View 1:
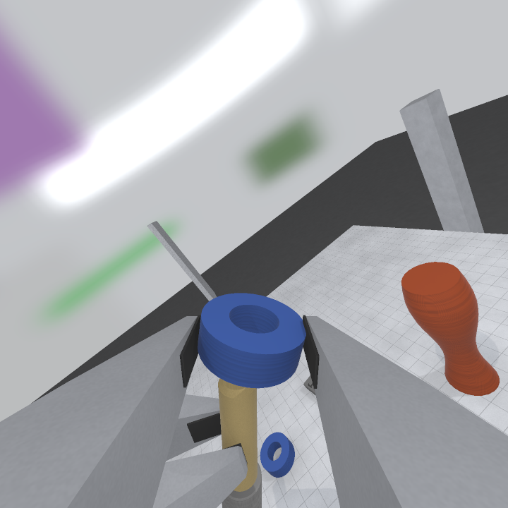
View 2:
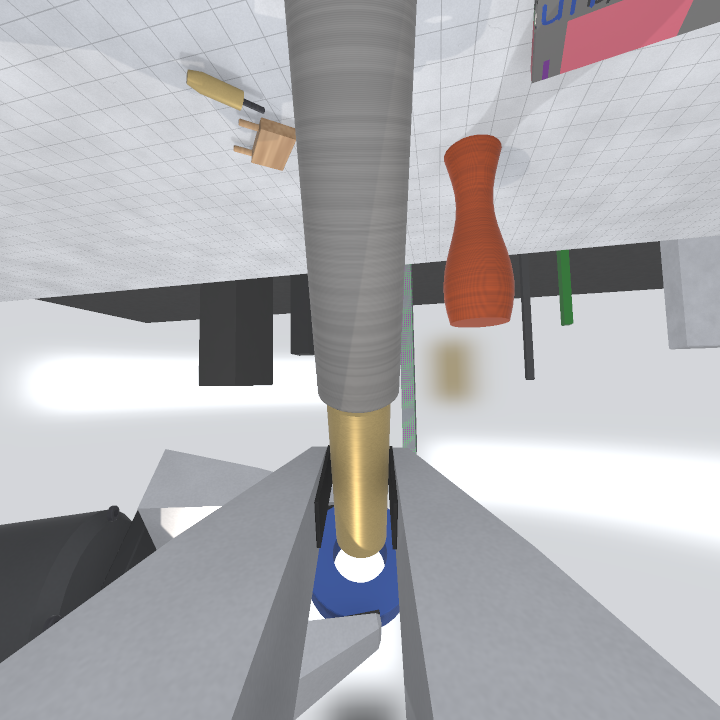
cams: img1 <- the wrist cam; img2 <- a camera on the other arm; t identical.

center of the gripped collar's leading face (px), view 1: [248, 347]
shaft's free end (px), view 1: [237, 378]
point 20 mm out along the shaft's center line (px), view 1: [235, 335]
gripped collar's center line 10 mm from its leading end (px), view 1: [252, 325]
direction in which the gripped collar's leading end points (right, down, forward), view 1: [-0.17, 0.94, 0.29]
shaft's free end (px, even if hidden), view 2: [361, 537]
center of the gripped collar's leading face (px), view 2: [360, 551]
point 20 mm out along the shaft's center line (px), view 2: [362, 575]
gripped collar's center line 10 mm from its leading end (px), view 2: [359, 564]
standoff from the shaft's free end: 14.6 mm
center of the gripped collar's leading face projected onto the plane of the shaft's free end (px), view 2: [359, 524]
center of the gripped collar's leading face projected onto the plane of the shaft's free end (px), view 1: [249, 377]
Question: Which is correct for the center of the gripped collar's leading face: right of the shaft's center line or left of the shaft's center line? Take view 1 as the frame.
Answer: right
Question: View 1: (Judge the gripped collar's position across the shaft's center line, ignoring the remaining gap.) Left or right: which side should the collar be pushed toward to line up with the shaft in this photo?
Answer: left
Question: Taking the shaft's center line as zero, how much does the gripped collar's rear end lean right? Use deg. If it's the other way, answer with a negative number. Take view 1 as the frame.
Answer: 10
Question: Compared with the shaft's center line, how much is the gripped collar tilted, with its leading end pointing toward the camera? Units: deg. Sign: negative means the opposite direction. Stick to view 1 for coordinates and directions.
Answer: -1
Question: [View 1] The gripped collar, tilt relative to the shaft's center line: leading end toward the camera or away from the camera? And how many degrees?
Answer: away, 1 degree
